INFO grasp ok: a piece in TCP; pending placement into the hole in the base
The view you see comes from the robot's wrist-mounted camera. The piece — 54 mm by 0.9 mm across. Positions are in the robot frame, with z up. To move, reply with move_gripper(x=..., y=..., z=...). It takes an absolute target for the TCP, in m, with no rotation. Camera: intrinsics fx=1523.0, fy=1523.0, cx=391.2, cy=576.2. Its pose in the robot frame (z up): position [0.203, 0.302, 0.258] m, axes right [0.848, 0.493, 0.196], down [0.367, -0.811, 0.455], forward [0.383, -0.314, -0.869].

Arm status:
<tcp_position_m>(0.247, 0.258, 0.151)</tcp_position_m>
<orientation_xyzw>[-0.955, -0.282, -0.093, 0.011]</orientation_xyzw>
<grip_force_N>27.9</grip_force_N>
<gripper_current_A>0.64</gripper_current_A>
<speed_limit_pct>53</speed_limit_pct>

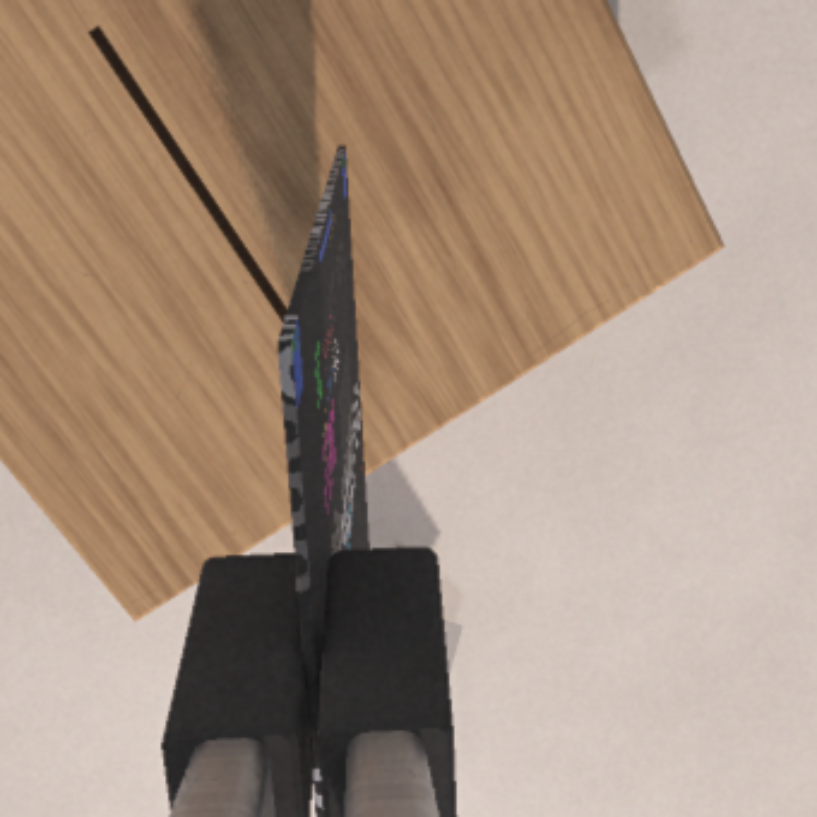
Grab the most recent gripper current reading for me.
0.64 A
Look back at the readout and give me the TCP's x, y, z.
(0.247, 0.258, 0.151)
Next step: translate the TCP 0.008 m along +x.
move_gripper(x=0.255, y=0.258, z=0.151)
